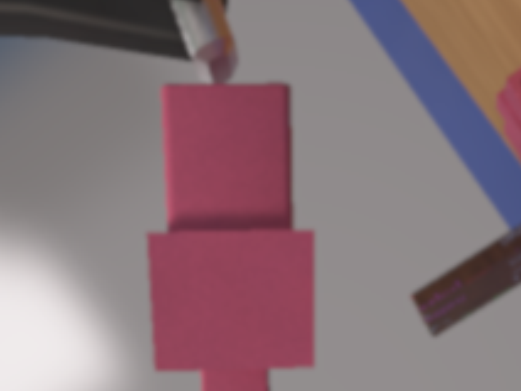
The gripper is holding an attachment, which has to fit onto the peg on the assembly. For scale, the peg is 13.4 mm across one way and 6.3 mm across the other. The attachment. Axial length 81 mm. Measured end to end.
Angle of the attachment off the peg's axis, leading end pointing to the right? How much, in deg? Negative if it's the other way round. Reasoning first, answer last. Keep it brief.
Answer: Leading end at [227, 109]
30 mm back along its center line: [233, 314]
If it were straight, that would be at [298, 300]
The difference has a component of 66.3 px to the left
At about 6.44 px/mm, that's 66.3 / 6.44 = 10.3 mm
Its back end leans asin(10.3 / 30) = 20° that way, so its leading end points to the right
Final answer: 20

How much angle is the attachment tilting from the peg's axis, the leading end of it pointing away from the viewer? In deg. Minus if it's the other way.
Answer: -1

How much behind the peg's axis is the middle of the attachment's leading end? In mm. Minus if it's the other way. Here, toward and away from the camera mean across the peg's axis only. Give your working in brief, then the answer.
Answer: Leading end at [227, 109], peg at [220, 70]
Gap along the axis ≈ 4.0 mm
Pushed straight on, it lands at [217, 82]
Its miss has a component of 9.1 px away from the viewer
Scale that way ≈ 2.54 px/mm
Offset = 9.1 / 2.54 = 3.6 mm
Final answer: 3.6

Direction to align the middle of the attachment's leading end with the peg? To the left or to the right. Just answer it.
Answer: Right
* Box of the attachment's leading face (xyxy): [159, 82, 291, 130]
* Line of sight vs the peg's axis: 70°
